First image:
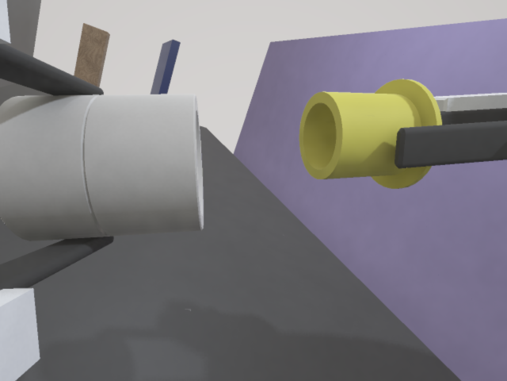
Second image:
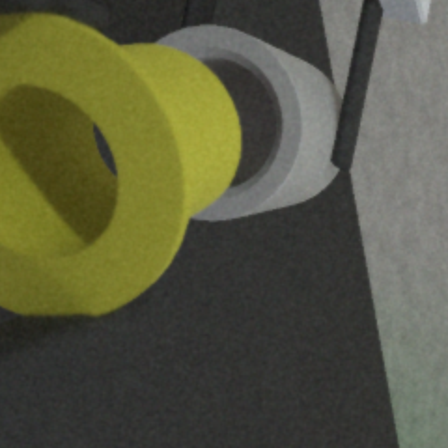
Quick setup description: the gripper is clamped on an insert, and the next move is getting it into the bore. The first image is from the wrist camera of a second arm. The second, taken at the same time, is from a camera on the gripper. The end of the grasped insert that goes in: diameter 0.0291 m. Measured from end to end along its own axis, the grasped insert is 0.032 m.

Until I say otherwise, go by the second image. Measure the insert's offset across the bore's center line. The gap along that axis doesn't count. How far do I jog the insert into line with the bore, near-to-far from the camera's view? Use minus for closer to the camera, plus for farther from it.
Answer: +7.3 mm
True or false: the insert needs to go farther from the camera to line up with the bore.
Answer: True
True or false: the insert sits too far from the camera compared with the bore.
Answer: False
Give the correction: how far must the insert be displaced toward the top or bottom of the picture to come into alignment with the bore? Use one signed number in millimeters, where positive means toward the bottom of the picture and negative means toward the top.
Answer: -2.6 mm
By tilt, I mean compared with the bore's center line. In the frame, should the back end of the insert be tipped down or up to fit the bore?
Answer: up
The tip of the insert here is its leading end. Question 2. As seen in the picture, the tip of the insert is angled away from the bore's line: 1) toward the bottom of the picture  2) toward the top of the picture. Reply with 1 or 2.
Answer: 2
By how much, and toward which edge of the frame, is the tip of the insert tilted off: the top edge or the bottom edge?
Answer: 11° toward the top edge
